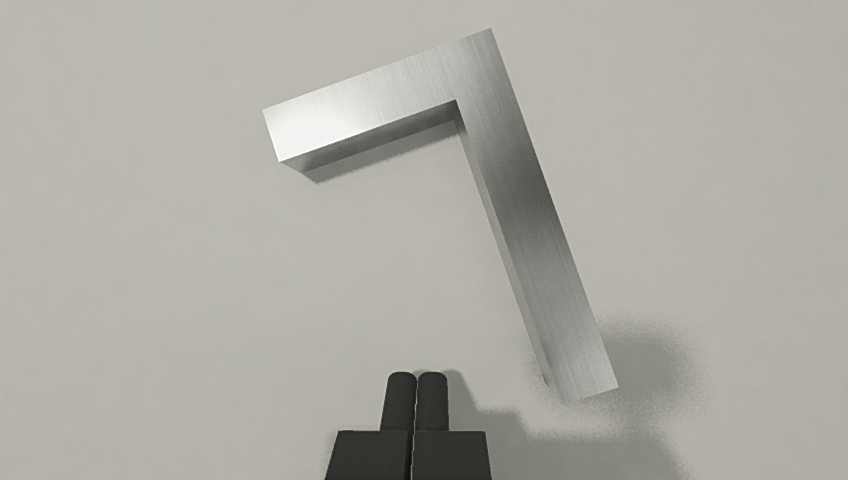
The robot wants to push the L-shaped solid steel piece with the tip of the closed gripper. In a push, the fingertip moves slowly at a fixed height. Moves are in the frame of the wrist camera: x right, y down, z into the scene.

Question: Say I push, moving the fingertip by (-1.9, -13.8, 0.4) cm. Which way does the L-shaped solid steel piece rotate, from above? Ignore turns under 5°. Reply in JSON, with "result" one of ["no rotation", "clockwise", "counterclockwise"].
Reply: {"result": "clockwise"}
